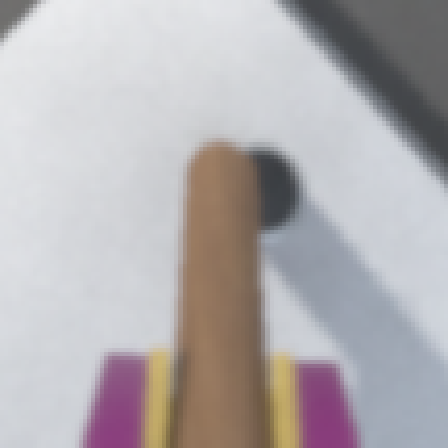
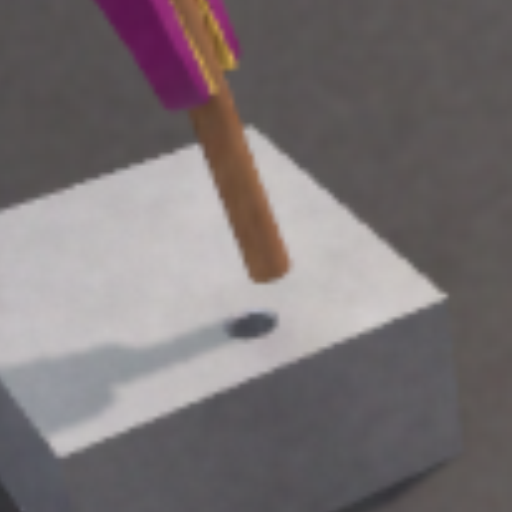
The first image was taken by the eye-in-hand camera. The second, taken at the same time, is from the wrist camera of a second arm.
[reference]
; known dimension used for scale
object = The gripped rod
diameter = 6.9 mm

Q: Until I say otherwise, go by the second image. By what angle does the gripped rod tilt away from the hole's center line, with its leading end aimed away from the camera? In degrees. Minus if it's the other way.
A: -4.4
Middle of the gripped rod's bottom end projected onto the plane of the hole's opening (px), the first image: (220, 160)

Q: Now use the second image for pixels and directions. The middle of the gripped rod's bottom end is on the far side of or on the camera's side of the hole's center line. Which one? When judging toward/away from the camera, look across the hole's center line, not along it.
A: Far side
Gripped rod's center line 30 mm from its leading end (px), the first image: (221, 370)
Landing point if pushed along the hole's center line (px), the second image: (276, 309)

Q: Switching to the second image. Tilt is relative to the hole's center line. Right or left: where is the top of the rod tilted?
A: left
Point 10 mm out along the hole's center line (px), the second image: (242, 271)
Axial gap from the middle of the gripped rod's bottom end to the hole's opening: 7 mm
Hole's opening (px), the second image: (251, 323)
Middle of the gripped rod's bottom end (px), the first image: (221, 179)

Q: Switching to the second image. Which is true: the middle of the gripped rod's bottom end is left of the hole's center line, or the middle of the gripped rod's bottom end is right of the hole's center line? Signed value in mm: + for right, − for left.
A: 4
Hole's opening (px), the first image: (263, 193)
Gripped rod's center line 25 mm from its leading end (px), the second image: (221, 137)
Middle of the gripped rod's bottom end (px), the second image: (270, 271)
